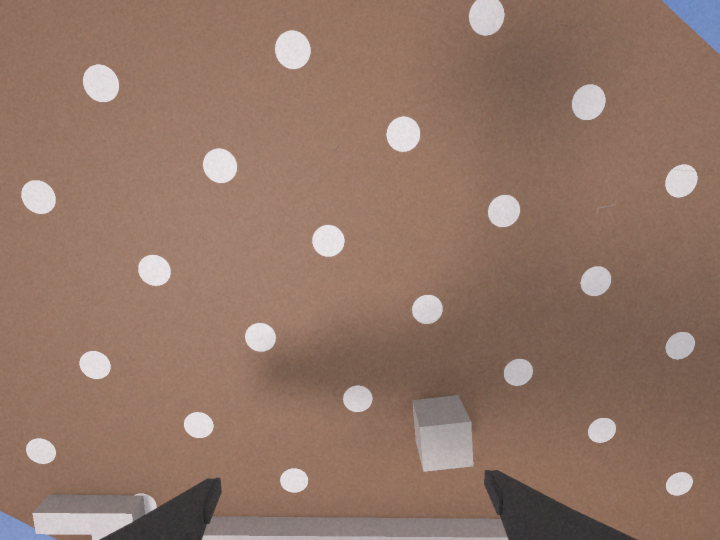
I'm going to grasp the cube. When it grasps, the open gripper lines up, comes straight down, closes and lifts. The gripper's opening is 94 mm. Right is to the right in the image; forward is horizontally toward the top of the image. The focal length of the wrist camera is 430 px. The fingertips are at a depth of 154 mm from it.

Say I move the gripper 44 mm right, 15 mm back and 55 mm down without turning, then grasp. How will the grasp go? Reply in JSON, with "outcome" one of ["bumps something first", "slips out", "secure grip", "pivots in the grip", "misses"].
{"outcome": "secure grip"}

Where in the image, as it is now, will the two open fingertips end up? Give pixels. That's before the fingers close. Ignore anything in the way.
(347, 428) and (536, 423)
